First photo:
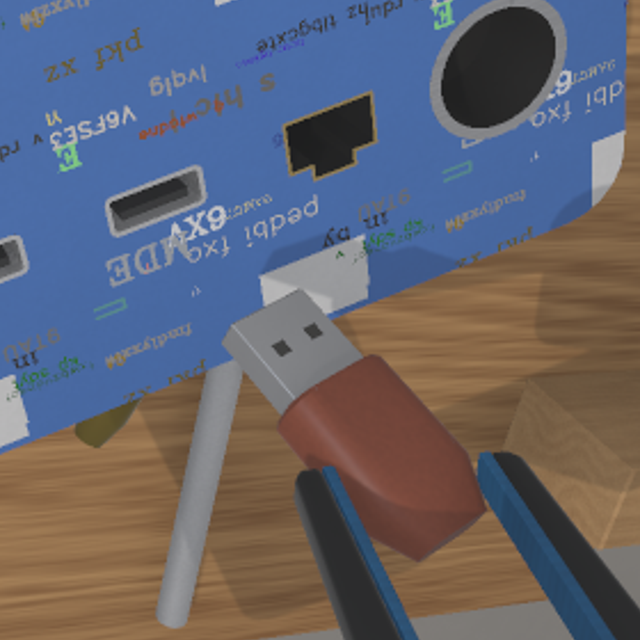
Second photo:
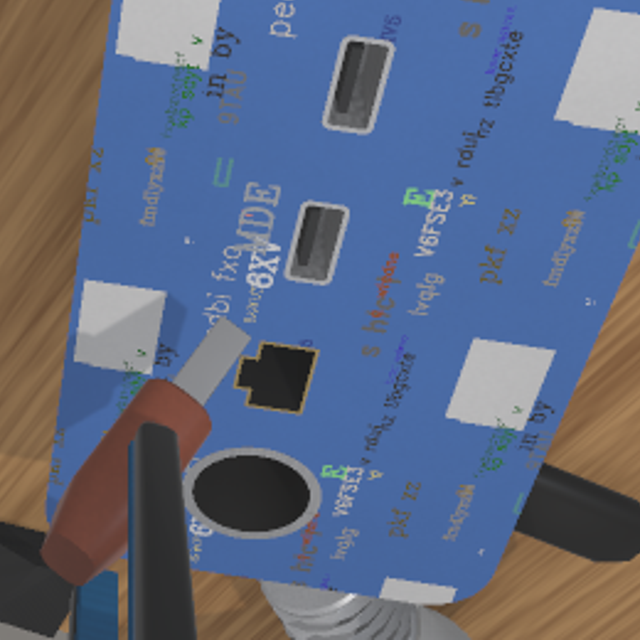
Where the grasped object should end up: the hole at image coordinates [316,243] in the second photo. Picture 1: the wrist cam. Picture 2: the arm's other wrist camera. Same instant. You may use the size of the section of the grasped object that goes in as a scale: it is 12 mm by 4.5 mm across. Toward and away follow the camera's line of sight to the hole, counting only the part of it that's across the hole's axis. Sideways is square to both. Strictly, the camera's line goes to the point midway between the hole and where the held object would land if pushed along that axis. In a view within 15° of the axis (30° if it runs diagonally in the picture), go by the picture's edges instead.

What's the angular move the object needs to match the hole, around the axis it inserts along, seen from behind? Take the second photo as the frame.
12.9 degrees counterclockwise

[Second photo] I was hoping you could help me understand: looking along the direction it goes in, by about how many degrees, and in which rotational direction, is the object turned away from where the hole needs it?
12.9° clockwise

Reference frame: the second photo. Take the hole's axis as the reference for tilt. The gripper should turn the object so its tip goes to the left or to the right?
So the tip goes to the left.

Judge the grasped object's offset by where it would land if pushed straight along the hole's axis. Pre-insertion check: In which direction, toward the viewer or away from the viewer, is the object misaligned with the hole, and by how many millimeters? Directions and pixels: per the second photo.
Away from the viewer, 3.4 mm

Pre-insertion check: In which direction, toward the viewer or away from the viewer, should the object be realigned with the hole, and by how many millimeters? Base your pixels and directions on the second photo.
Toward the viewer, 3.4 mm

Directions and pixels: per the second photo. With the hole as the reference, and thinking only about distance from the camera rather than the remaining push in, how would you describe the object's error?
Further from the camera than the target

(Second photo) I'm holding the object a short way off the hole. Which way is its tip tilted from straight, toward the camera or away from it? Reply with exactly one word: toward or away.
toward

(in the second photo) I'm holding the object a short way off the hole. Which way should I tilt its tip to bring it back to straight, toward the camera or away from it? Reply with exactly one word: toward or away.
away

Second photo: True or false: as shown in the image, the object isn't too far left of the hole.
False

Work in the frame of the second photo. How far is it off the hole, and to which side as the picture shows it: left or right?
11.7 mm to the left

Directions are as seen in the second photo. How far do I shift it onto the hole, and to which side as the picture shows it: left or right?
11.7 mm to the right
